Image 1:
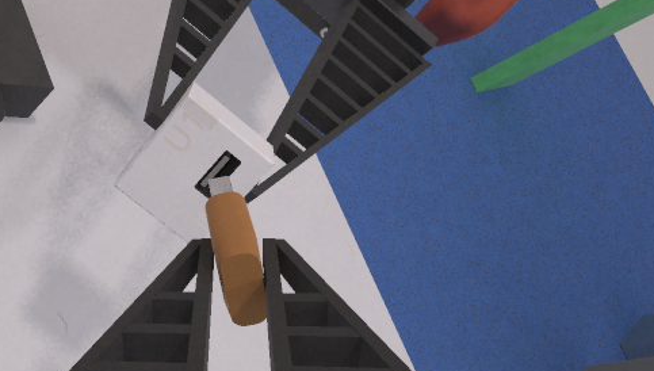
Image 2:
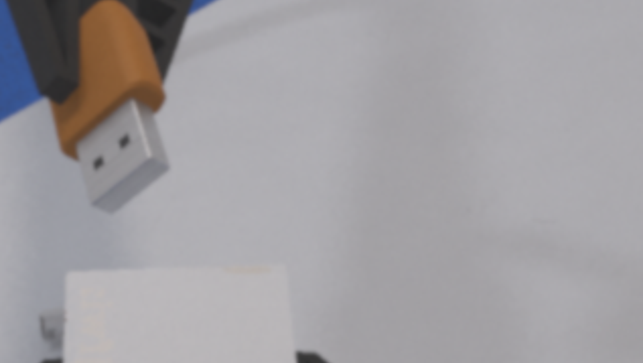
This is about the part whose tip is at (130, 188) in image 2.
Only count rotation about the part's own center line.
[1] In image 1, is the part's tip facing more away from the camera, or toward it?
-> away

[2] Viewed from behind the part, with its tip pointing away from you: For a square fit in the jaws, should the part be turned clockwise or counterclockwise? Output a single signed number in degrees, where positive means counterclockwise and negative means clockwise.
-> -9

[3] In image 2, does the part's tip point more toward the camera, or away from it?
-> toward
